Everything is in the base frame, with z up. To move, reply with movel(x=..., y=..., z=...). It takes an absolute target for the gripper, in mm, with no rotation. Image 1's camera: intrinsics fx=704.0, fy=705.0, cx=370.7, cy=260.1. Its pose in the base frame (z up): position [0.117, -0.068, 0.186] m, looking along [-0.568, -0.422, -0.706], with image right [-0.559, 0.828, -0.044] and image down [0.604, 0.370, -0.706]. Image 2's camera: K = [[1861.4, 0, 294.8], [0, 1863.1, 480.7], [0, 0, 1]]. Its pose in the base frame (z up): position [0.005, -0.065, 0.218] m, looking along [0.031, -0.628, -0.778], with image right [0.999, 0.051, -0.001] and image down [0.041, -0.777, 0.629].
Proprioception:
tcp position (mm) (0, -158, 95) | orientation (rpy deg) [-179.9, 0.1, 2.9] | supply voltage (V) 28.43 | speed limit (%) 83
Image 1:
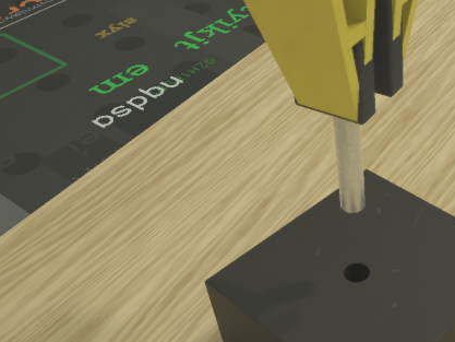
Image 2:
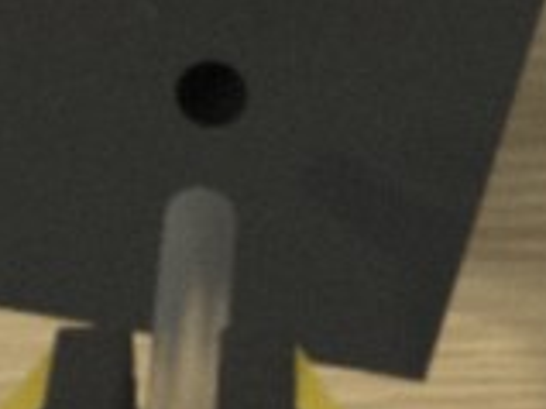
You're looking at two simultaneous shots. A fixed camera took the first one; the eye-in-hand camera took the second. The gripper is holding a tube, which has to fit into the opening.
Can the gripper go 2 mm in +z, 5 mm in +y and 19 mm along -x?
movel(x=-19, y=-153, z=97)
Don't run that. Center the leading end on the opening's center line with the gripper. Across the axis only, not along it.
movel(x=0, y=-159, z=95)
